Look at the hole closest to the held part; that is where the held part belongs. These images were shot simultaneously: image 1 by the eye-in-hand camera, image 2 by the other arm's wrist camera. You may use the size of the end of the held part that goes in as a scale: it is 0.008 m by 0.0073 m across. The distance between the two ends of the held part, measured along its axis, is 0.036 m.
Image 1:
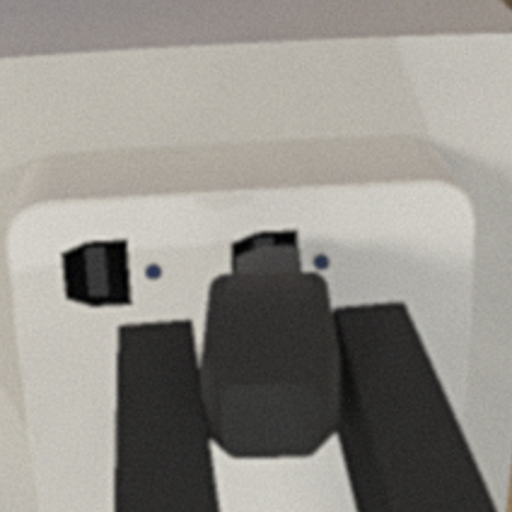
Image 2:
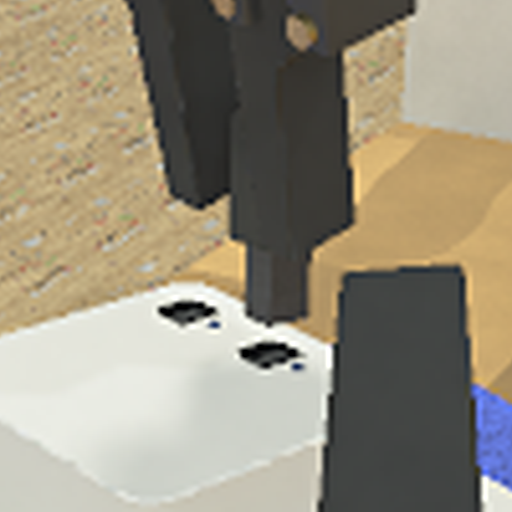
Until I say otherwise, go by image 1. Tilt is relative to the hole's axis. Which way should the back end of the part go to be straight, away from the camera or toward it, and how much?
Away from the camera, 6 degrees.
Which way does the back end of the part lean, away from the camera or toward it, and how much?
Toward the camera, 6 degrees.
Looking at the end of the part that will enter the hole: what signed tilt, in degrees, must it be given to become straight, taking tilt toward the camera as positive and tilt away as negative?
6°
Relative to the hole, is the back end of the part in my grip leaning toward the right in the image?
No
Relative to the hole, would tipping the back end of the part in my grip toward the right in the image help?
Yes
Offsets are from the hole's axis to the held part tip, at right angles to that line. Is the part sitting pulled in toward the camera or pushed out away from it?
Pulled in toward the camera, 1 mm.
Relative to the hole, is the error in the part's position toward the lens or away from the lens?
Toward the lens
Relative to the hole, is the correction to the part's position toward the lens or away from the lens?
Away from the lens
